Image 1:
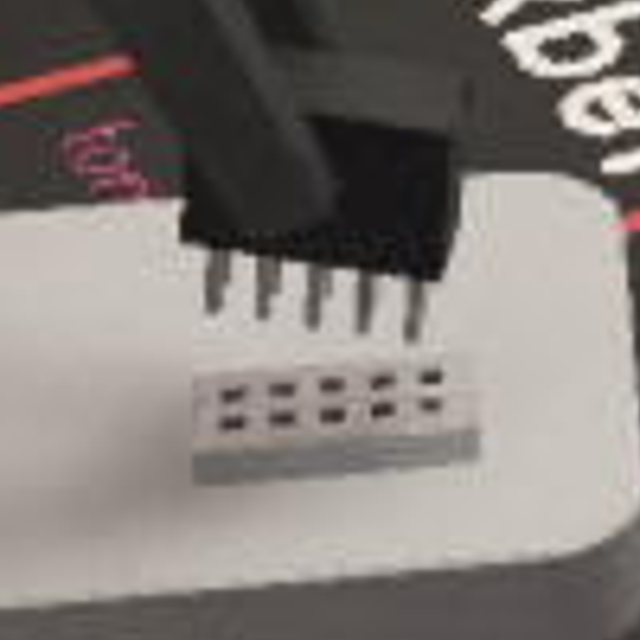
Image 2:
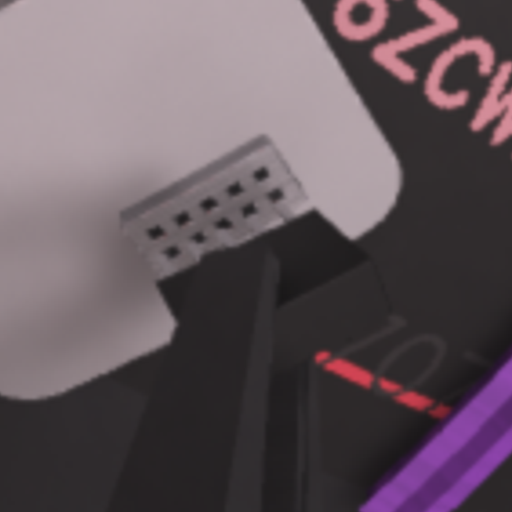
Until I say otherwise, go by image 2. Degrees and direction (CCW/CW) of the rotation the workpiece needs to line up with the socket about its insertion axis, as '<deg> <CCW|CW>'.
11 CCW
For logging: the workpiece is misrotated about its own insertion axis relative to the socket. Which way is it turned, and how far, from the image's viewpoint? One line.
clockwise 11 degrees
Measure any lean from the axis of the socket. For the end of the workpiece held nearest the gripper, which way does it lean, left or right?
right
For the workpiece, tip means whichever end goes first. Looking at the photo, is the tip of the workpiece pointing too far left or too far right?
It's pointing too far left.
